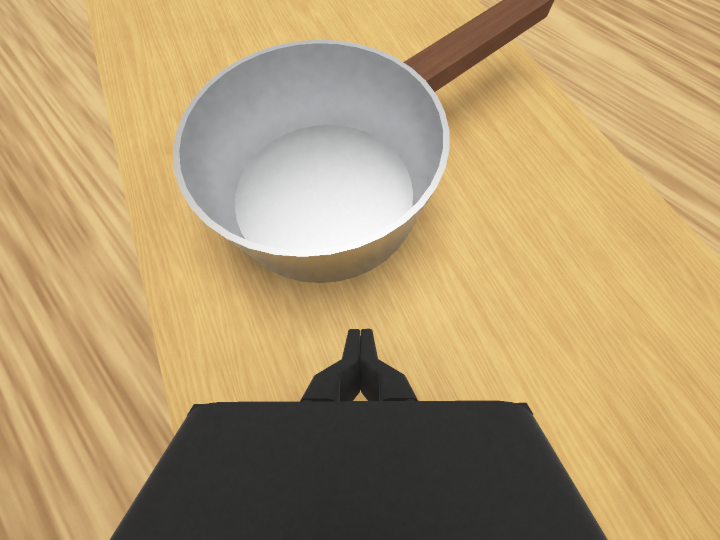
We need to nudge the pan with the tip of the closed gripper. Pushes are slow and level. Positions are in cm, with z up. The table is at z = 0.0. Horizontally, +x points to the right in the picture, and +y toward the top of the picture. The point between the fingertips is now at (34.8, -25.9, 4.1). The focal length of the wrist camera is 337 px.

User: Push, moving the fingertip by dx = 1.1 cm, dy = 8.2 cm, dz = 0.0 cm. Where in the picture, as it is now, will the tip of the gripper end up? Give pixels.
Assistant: (379, 203)

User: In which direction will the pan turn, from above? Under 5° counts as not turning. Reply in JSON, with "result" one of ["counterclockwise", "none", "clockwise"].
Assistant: {"result": "counterclockwise"}

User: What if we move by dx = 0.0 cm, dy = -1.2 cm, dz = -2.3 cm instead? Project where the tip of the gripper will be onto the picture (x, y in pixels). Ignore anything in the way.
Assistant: (361, 374)

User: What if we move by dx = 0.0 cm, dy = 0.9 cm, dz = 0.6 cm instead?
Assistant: (360, 324)

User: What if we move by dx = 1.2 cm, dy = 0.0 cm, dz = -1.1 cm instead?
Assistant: (383, 349)

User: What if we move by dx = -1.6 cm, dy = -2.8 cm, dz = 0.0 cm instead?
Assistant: (325, 407)

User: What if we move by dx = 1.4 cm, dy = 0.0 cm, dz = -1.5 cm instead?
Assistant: (387, 350)

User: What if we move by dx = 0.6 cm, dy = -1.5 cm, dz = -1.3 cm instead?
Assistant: (373, 380)

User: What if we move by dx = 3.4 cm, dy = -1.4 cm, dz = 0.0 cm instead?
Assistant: (431, 375)
